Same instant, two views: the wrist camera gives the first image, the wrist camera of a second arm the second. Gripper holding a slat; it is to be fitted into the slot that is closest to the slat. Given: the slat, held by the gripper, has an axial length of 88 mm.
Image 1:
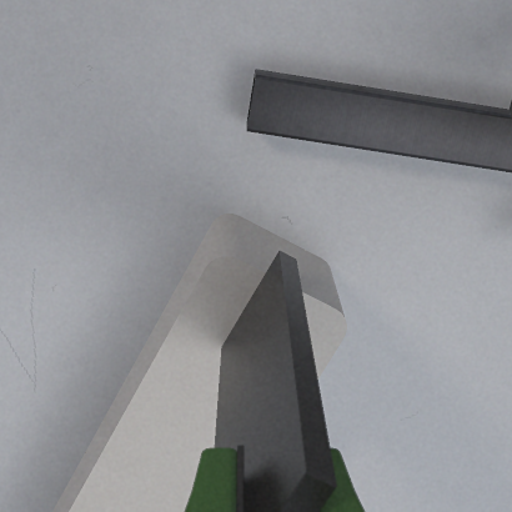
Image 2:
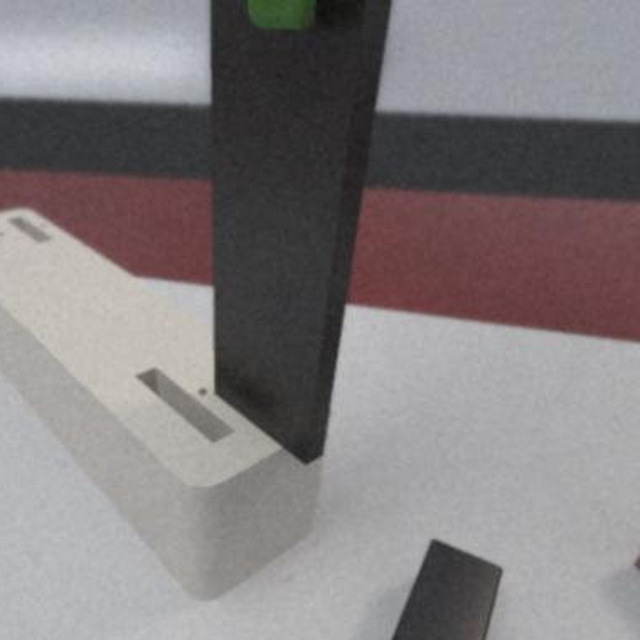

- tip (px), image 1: [258, 303]
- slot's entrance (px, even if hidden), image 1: [258, 374]
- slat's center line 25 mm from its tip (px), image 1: [259, 349]
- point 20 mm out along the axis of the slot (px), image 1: [259, 417]
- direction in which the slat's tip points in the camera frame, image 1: [0.00, -0.26, 0.96]
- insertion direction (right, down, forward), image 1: [0.00, -0.26, 0.96]
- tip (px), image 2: [264, 423]
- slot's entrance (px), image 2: [181, 401]
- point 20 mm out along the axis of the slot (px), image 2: [177, 321]
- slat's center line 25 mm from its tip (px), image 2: [271, 316]
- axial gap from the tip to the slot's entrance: 0.1 mm
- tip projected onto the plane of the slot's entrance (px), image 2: [264, 423]
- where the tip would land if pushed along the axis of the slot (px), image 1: [258, 303]
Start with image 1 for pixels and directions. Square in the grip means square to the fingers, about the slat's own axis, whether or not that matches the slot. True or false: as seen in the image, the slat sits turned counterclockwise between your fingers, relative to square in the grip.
False
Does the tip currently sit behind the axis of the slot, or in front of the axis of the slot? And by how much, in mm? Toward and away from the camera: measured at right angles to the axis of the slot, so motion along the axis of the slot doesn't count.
19.3 mm in front
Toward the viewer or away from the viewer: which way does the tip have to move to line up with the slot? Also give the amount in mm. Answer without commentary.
19.3 mm away
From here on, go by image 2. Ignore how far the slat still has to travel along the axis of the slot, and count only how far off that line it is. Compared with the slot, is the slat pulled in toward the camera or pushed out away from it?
Pulled in
